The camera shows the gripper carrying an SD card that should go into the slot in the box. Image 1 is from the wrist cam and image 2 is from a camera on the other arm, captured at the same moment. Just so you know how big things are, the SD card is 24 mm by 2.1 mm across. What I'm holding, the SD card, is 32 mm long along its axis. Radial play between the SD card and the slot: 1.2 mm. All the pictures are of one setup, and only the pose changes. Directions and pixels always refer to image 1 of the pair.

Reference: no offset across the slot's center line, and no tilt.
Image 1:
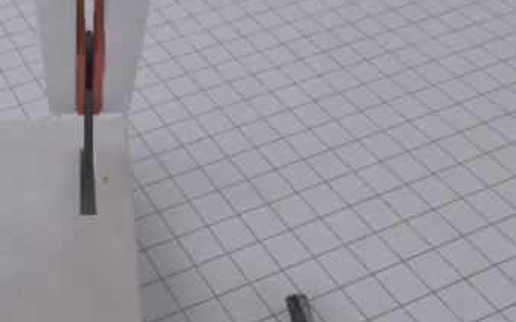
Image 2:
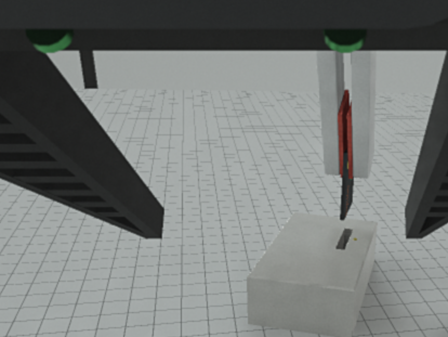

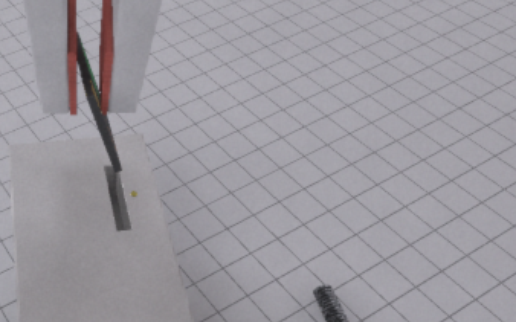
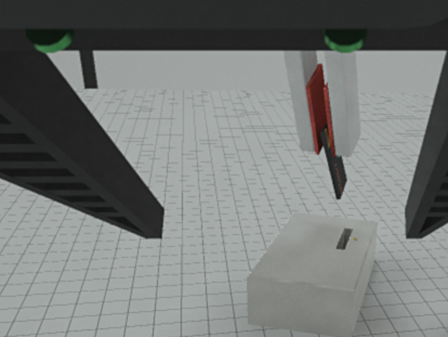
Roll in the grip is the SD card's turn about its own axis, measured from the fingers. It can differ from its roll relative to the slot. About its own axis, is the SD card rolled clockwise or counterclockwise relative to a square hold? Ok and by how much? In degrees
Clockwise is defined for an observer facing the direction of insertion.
Counterclockwise, 10°

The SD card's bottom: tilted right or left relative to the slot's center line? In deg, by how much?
Right, 14°

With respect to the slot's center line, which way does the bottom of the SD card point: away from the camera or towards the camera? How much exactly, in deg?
Away, 7°

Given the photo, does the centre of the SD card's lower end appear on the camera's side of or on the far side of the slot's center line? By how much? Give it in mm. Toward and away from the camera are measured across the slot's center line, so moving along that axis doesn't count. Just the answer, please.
Far side, 0.4 mm

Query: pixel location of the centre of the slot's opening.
(117, 195)

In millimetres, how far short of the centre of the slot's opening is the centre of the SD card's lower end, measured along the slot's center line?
24.5 mm

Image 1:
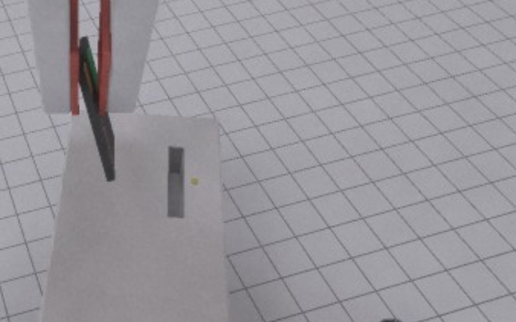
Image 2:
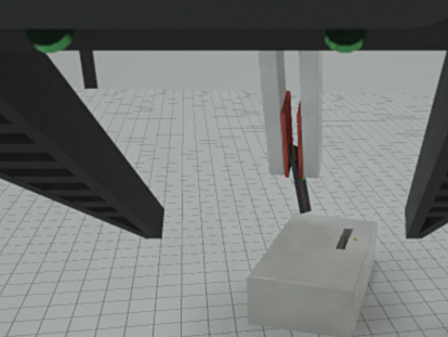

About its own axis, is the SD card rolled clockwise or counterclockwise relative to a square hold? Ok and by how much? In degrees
Clockwise, 2°

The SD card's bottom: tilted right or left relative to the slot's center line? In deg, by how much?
Right, 17°

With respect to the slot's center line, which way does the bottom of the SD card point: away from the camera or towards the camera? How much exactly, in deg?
Towards, 17°

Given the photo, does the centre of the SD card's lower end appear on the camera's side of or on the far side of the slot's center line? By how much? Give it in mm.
Camera's side, 5.5 mm

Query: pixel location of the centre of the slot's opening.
(176, 180)

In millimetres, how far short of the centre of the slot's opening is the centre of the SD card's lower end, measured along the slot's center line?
13.1 mm

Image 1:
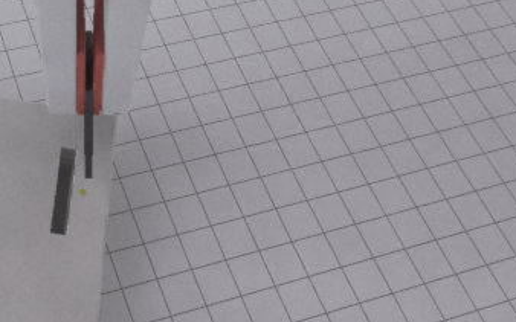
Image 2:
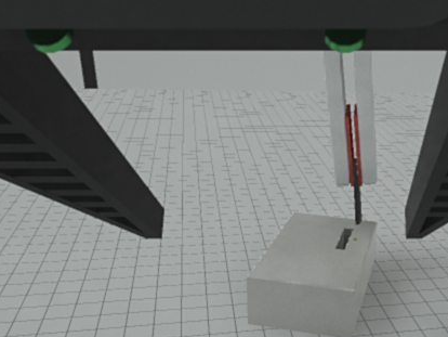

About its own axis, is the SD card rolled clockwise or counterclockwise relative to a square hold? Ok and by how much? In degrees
0°

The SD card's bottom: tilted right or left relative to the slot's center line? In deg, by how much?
Right, 11°

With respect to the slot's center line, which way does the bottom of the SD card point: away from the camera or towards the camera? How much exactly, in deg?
Towards, 15°

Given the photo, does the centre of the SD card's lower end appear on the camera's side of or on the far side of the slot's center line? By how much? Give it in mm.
Far side, 13.0 mm

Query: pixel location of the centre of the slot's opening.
(64, 189)

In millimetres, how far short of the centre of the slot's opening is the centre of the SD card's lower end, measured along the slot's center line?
4.1 mm

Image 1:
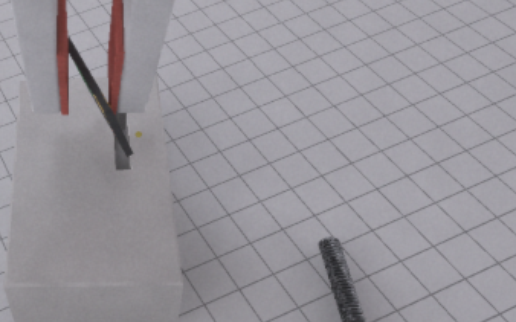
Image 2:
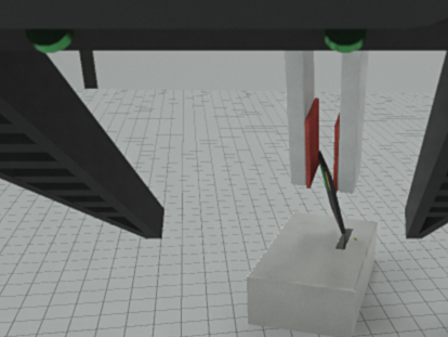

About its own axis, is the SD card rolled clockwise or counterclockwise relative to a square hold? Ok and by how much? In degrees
Counterclockwise, 26°

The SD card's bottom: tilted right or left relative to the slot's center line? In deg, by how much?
Right, 11°

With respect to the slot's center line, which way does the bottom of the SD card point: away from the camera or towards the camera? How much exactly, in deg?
Away, 18°

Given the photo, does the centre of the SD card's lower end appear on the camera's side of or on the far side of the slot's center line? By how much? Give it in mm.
Camera's side, 4.6 mm

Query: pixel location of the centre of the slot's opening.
(121, 135)

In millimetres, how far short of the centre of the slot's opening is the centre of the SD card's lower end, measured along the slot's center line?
11.2 mm

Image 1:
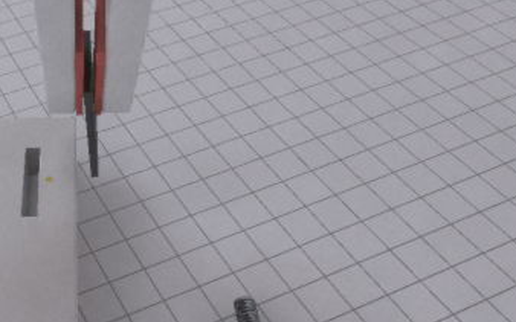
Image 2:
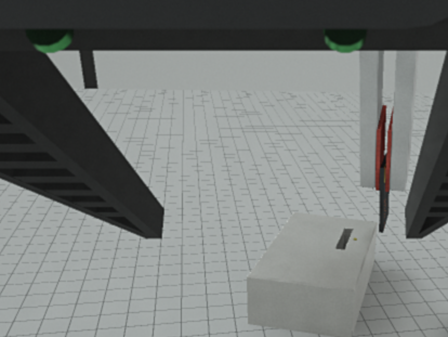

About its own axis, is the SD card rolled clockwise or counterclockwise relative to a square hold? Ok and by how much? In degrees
0°

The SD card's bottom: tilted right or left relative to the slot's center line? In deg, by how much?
Right, 4°

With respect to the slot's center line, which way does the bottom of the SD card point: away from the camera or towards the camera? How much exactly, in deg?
Away, 2°

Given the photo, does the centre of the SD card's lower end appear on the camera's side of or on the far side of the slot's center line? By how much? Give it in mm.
Far side, 5.3 mm

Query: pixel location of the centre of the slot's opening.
(31, 180)

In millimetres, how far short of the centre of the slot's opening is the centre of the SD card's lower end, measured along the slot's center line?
8.2 mm
